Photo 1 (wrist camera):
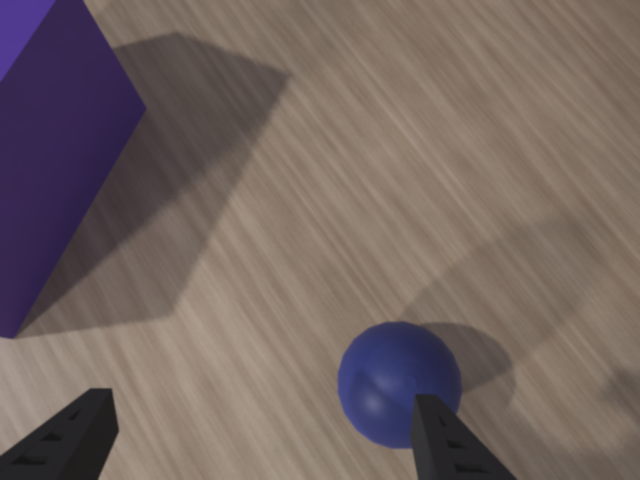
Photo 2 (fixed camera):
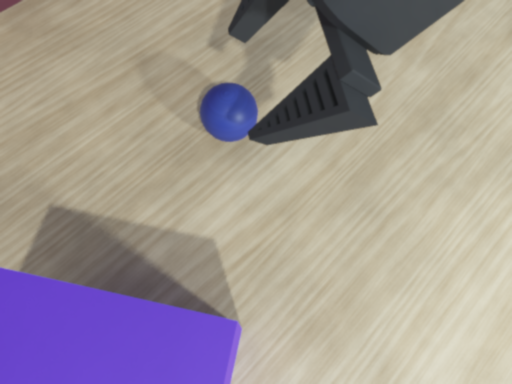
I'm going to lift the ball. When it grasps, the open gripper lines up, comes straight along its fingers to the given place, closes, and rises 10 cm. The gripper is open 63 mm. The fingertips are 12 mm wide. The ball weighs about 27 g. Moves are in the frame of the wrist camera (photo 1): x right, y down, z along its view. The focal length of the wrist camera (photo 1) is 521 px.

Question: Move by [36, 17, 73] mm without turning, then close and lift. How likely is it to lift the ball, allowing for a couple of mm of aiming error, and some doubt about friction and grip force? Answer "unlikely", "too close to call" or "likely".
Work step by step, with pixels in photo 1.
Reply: Open fingertips: [299, 391] and [477, 394]
Their height above the table: 26 mm
Way in: clear.
The fingers overlap it by 17 mm from their tips.
Width at the pads: 43 mm
Once gripped, the pads press on it about 15° from head-on.
Weight: about 27 g
Center of mass: [398, 383]
The pads can hold that.
Answer: likely

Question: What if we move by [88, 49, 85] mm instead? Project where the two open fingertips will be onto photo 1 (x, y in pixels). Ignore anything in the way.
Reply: [437, 467] and [604, 470]

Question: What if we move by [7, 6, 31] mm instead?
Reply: [185, 393] and [417, 397]
